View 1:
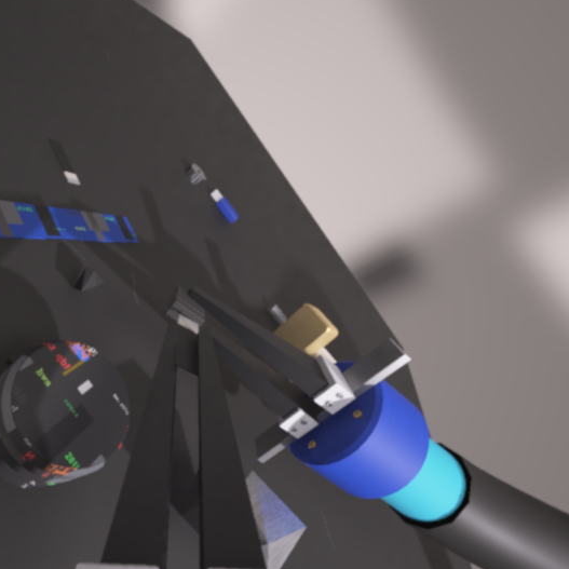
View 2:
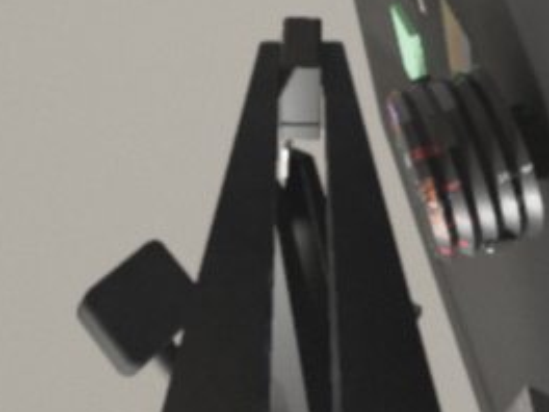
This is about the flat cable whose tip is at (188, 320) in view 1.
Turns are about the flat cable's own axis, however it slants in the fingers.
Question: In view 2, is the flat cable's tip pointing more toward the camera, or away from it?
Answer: toward
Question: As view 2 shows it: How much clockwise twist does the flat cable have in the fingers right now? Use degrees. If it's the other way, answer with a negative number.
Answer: -29
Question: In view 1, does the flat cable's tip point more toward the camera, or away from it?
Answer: away
